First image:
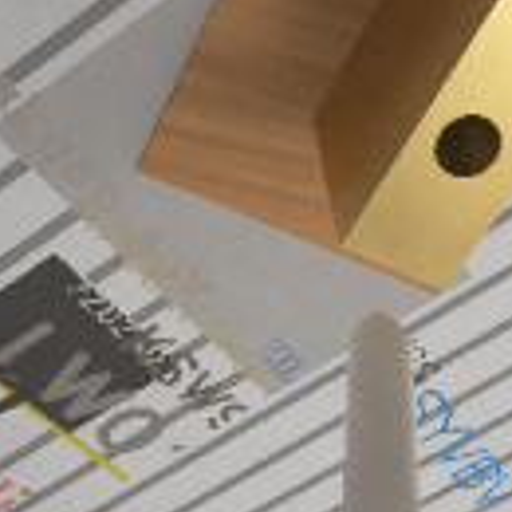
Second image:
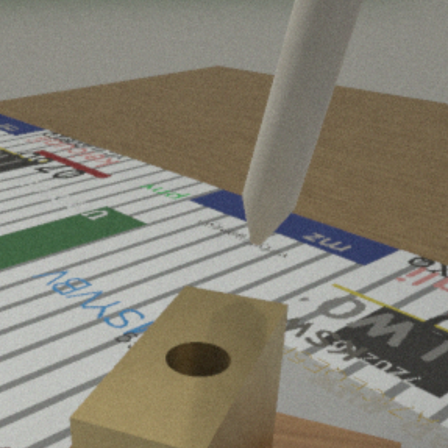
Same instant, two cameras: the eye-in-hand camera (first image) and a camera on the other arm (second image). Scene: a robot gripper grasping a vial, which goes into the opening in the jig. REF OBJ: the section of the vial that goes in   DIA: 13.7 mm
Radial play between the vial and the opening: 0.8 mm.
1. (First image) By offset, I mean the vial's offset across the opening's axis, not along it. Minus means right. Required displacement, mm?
-30.4 mm
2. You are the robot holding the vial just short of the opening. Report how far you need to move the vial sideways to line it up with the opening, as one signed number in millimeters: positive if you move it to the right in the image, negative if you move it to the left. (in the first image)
+30.4 mm
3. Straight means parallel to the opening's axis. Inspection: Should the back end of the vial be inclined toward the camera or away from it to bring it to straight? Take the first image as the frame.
The back end should be inclined 12° away from the camera.
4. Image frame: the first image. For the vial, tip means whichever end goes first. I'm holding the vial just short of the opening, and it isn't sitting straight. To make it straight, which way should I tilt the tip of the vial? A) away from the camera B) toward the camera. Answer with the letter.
B
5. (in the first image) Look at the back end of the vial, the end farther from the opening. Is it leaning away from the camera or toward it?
Toward it
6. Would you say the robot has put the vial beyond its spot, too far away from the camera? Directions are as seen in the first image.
Yes
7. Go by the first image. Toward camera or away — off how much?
26.2 mm away from the camera.
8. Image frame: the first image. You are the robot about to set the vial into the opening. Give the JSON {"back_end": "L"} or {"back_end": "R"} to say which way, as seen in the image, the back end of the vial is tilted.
{"back_end": "L"}
